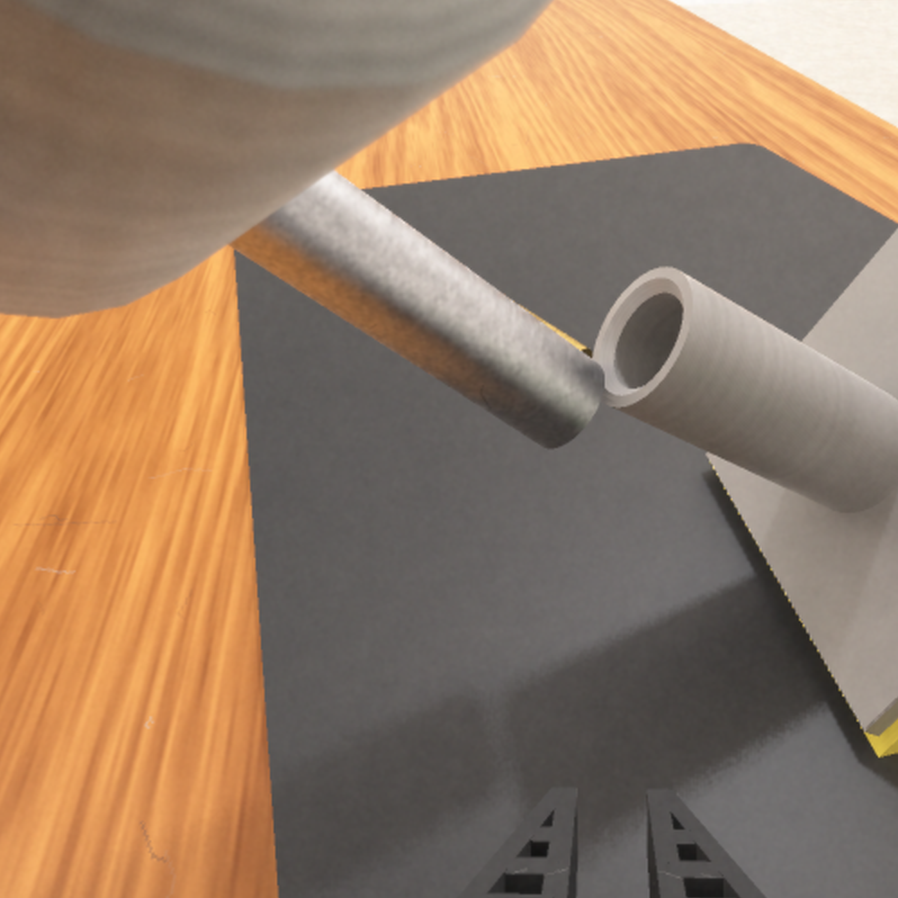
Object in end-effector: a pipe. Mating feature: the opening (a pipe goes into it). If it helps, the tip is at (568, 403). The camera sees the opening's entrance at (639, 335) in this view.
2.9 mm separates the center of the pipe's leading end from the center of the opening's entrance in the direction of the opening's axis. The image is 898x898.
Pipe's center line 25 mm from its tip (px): (460, 329)
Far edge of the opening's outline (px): (614, 325)
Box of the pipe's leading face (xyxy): [534, 360, 604, 448]
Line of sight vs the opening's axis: 57.9 degrees
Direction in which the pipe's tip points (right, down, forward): [0.71, 0.55, 0.44]
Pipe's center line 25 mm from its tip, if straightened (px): (447, 348)
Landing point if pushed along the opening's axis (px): (581, 409)

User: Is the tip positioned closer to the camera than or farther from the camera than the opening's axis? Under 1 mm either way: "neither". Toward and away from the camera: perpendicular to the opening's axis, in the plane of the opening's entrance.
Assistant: Farther

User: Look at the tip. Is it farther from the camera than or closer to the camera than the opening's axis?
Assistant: Farther

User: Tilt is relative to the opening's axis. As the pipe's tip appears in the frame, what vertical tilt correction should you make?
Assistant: Tip tilted up

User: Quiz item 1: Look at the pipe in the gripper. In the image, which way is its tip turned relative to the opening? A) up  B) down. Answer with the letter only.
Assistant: B

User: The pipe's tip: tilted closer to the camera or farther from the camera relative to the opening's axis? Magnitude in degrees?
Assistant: 1.0 degrees farther
